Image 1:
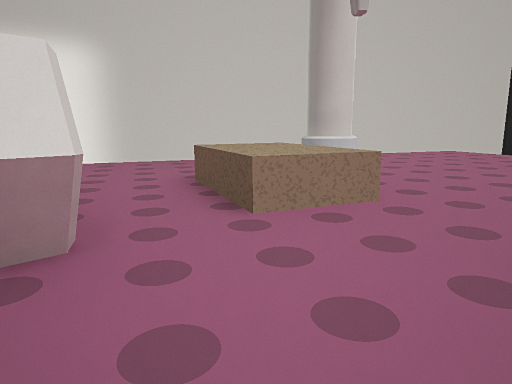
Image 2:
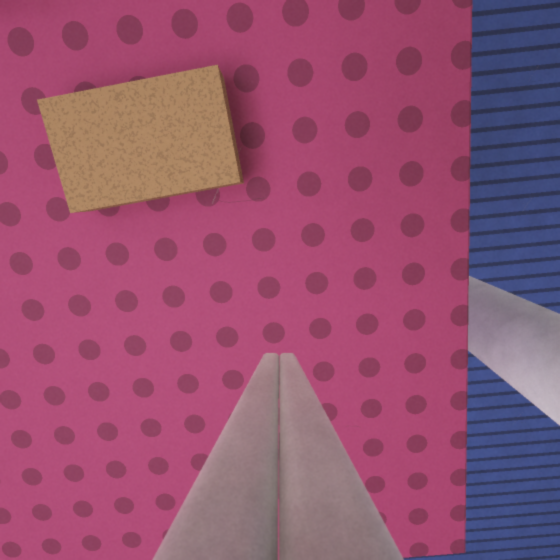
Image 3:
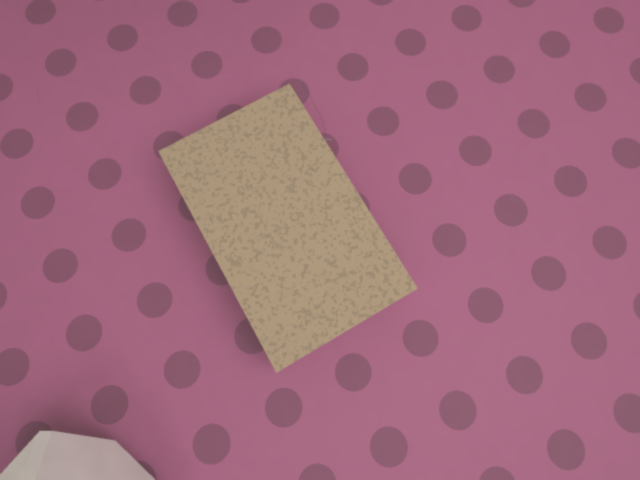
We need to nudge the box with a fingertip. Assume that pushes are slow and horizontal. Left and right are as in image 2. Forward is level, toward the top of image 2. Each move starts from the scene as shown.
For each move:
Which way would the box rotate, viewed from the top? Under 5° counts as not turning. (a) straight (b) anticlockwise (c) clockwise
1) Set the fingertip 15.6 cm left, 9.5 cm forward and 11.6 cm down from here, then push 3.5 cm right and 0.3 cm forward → a
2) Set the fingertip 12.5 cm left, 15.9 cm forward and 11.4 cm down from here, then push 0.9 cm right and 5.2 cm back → b
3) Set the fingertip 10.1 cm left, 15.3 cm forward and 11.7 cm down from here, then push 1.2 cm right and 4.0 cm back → a
